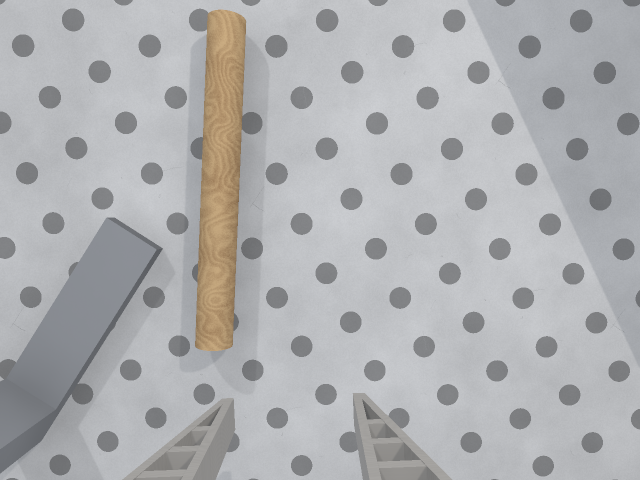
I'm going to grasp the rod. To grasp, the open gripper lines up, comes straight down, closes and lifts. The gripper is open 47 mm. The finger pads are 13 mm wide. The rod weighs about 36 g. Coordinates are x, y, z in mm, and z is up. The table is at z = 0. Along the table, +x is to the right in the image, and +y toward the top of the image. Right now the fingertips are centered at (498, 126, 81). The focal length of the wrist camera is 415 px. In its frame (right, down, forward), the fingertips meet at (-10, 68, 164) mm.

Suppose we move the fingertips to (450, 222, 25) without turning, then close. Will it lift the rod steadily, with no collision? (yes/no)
no

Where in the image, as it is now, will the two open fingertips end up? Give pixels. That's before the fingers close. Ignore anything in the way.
(163, 181) and (254, 178)

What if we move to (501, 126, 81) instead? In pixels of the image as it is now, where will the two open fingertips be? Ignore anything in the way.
(243, 413) and (362, 408)

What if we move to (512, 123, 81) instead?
(270, 420) and (389, 416)

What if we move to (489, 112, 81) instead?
(213, 447) and (332, 442)

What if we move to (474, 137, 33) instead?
(205, 347) and (298, 343)
